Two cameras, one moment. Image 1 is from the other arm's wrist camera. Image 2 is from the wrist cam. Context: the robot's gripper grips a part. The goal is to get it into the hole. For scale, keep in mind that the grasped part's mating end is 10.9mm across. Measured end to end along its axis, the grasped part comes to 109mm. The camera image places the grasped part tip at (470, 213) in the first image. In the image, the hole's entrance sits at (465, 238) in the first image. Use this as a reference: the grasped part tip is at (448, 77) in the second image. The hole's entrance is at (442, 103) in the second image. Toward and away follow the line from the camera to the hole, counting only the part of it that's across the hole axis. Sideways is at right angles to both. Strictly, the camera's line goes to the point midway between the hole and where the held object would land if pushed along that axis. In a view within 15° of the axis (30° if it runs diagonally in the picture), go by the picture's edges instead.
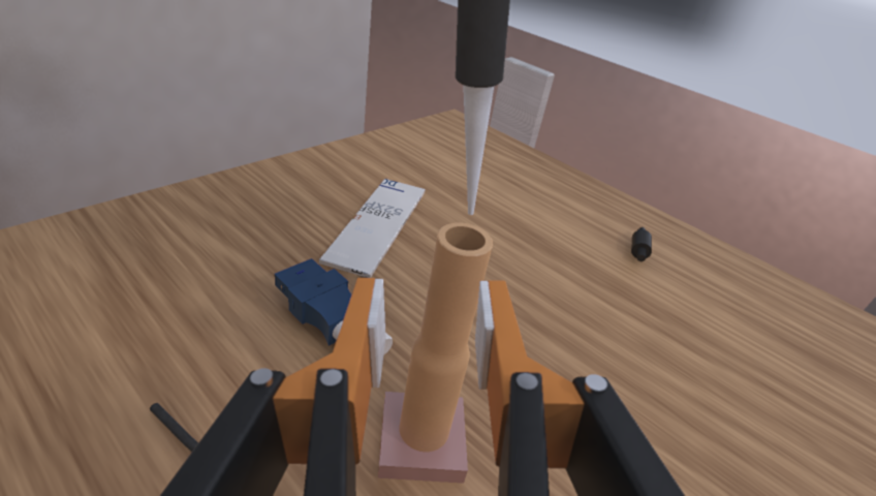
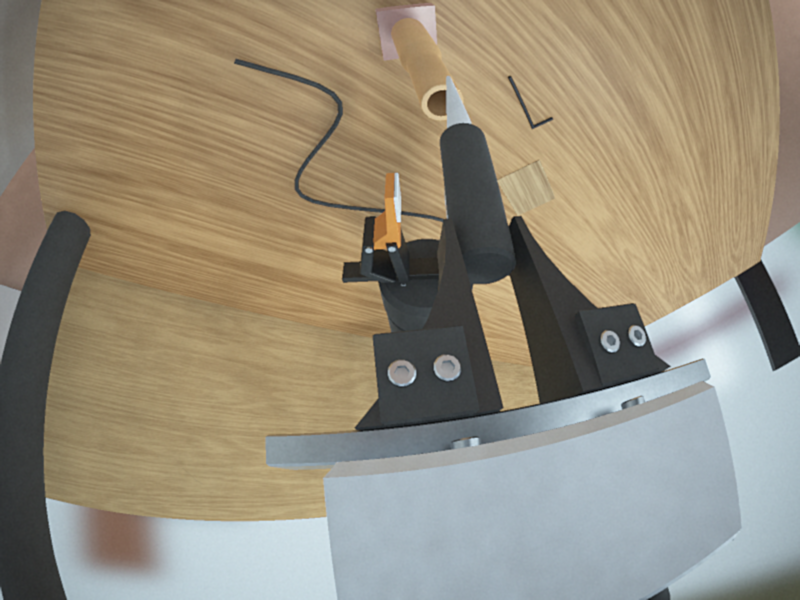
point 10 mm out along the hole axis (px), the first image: (470, 216)
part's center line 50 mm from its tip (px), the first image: (478, 92)
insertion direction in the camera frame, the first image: [-0.14, 0.80, 0.59]
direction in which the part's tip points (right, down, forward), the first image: [-0.01, 0.80, 0.59]
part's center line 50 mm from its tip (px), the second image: (461, 134)
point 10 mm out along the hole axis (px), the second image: (446, 112)
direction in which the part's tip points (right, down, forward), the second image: [0.01, -0.88, 0.48]
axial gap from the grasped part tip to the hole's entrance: 2 mm
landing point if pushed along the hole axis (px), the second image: (447, 76)
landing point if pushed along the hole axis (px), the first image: (470, 217)
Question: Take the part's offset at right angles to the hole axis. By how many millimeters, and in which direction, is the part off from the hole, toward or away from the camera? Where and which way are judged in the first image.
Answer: 15 mm away from the camera
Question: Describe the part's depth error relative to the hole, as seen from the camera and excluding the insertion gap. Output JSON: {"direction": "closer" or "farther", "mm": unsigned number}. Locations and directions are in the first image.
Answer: {"direction": "farther", "mm": 15}
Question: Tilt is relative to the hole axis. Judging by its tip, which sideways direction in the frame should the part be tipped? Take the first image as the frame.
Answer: Left
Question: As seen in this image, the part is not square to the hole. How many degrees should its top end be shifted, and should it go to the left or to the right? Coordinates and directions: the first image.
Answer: 7 degrees, to the right
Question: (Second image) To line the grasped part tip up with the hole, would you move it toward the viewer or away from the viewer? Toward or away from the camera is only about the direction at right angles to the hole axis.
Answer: away
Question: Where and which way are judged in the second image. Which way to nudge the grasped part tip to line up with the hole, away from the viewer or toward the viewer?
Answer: away
